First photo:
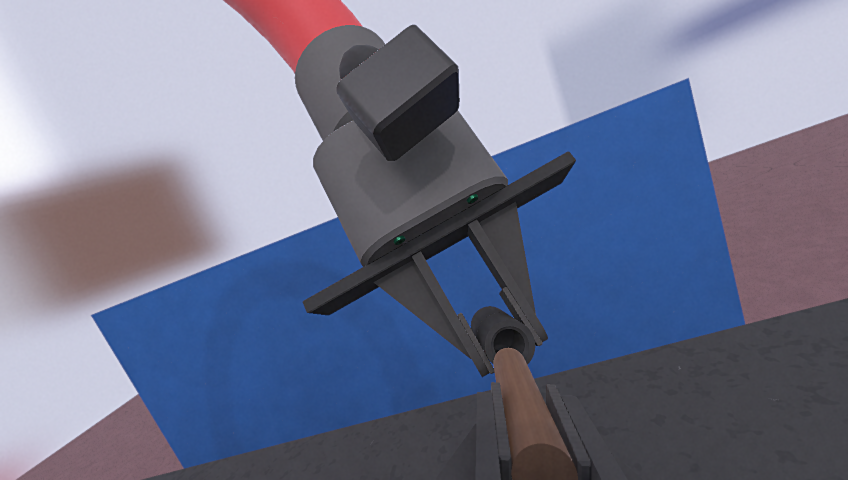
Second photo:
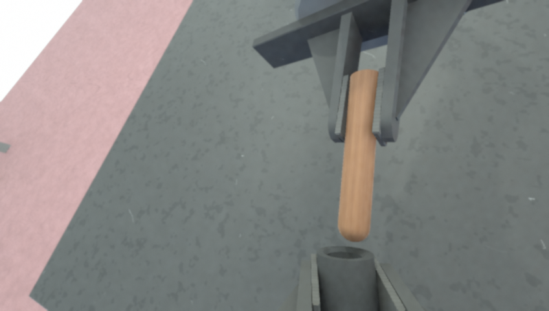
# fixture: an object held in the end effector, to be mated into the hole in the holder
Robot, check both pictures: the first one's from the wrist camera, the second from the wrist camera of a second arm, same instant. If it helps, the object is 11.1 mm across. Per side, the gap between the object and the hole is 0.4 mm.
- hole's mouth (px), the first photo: (510, 345)
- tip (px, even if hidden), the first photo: (507, 359)
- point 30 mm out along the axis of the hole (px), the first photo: (537, 373)
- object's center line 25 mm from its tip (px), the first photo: (516, 387)
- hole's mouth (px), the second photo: (344, 252)
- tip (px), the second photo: (352, 241)
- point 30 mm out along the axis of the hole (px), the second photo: (338, 167)
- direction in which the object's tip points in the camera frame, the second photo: [-0.12, 0.99, -0.10]
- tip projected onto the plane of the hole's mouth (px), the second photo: (353, 250)
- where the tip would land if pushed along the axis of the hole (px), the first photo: (505, 356)
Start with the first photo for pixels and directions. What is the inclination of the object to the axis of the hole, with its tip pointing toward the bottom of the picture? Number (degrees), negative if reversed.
-1.2
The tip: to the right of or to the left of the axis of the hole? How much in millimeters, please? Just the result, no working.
left, 1.7 mm
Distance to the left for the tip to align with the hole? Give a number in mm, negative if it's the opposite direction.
-1.7
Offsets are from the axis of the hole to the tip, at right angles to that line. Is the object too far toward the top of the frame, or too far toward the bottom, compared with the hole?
Too far toward the bottom
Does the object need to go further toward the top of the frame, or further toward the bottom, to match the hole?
Further toward the top
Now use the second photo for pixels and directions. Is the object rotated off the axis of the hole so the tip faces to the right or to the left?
left
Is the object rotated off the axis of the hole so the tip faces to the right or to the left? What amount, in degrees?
left, 8.7 degrees
